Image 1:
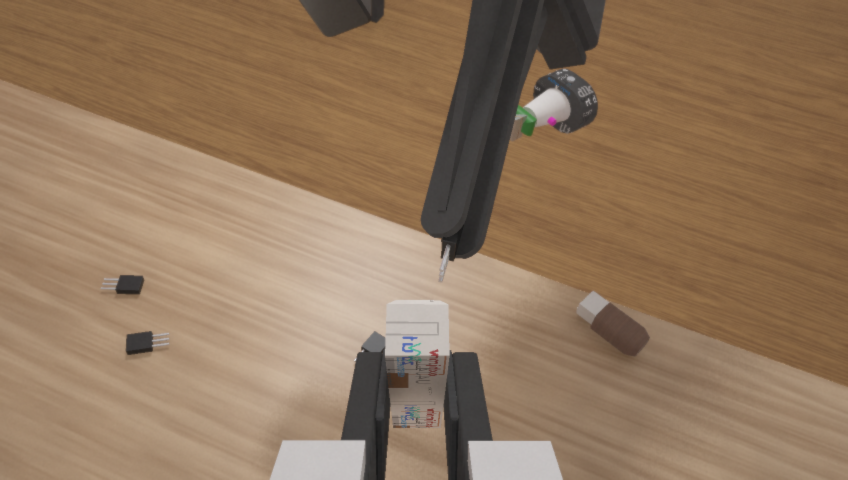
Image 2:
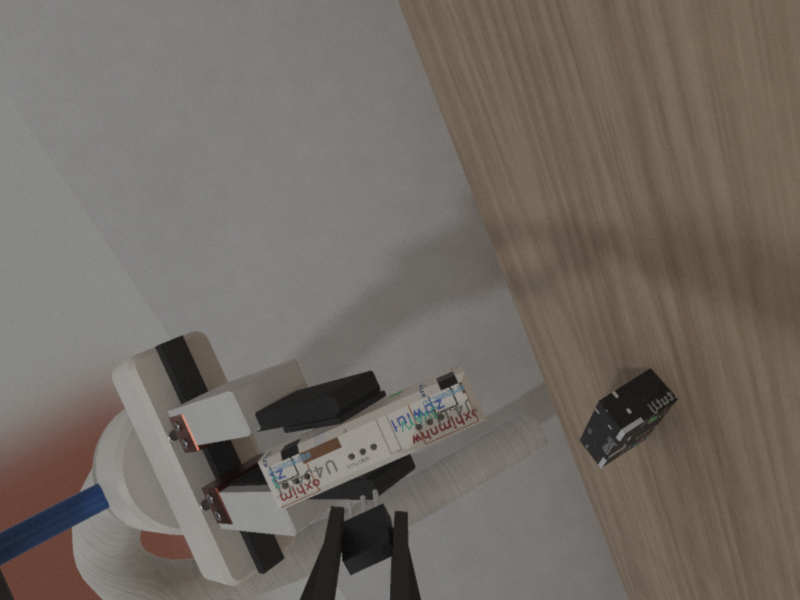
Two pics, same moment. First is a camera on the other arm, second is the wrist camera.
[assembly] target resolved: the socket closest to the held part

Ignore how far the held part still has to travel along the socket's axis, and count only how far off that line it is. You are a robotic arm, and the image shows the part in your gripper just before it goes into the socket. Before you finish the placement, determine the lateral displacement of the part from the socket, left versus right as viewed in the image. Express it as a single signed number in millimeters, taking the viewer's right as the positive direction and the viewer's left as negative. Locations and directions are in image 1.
+5.9 mm
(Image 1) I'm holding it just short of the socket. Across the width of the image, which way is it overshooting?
To the right.
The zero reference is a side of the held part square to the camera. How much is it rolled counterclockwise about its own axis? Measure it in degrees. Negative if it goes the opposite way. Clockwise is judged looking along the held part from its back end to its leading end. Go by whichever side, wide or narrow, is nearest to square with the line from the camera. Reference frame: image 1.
-5.2
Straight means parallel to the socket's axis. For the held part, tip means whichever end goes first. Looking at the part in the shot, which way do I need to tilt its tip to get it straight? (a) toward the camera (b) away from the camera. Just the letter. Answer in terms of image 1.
b
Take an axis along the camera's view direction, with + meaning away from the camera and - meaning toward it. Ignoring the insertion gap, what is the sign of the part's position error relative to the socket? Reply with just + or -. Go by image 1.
-
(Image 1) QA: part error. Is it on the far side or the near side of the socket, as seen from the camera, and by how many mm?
Near side, 1.1 mm
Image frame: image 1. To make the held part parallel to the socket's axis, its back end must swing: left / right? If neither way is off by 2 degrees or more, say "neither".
Left
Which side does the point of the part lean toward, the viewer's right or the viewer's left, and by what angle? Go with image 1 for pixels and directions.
The viewer's left, 15.1°
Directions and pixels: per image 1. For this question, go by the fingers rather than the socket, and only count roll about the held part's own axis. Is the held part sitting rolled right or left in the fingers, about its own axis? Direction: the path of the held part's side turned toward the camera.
Right
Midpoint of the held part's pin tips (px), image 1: (440, 276)
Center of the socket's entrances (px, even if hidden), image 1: (421, 340)
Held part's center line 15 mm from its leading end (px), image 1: (452, 236)
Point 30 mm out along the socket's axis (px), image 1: (421, 252)
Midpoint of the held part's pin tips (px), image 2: (362, 497)
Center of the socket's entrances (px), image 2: (362, 451)
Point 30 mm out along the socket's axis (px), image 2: (355, 487)
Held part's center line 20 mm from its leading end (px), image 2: (368, 548)
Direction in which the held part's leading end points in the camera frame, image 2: [-0.11, -0.26, 0.96]
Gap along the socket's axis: 20.9 mm
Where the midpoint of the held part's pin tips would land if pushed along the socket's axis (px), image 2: (367, 471)
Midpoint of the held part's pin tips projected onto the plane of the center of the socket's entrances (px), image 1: (441, 339)
